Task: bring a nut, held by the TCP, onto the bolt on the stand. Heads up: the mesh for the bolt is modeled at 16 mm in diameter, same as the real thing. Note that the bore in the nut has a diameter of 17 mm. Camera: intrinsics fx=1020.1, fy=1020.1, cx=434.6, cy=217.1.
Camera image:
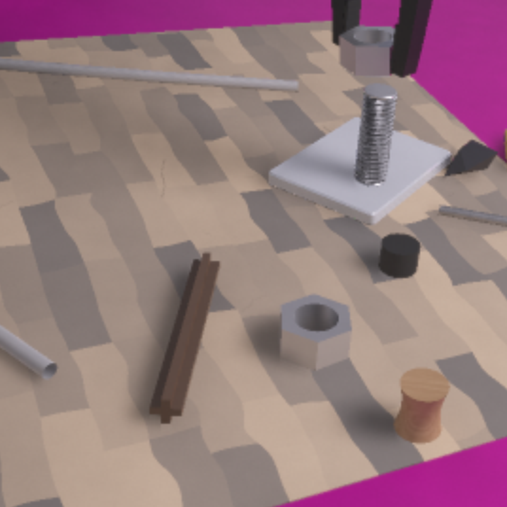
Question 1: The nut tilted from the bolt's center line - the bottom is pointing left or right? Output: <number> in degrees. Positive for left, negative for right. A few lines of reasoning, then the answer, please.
Bottom at (373, 65)
10 mm back along its center line: (373, 43)
If it were straight, that would be at (375, 44)
The difference has a component of 2.5 px left
At about 2.28 px/mm, that's 2.5 / 2.28 = 1.1 mm
Its upper end leans asin(1.1 / 10) = 6° that way, so its bottom points right
Answer: -6
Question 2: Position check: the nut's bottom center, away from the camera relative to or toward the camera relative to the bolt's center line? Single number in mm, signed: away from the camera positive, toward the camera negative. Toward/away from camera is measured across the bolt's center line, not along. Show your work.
Bottom at (373, 65), bolt at (380, 90)
Gap along the axis ≈ 13.9 mm
Pushed straight on, it lands at (370, 93)
Its miss has a component of 4.8 px toward the camera
Scale that way ≈ 0.93 px/mm
Offset = 4.8 / 0.93 = 5.2 mm
Answer: -5.2
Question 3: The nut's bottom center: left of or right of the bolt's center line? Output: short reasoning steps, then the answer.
Bottom at (373, 65), bolt at (380, 90)
Gap along the axis ≈ 13.9 mm
Pushed straight on, it lands at (370, 93)
Its miss has a component of 10.2 px left
Scale that way ≈ 2.21 px/mm
Offset = 10.2 / 2.21 = 4.6 mm
Answer: left
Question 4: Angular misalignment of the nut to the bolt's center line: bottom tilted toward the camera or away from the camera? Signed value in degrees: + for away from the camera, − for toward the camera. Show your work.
If it were straight, the nut would be seen about 67° from end-on
It's seen about 68° from end-on
Its upper end leans 68 - 67 = 1° away from the camera, so its bottom points toward the camera
Answer: -1
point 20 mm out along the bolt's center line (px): (385, 49)
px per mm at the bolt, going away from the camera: 0.9
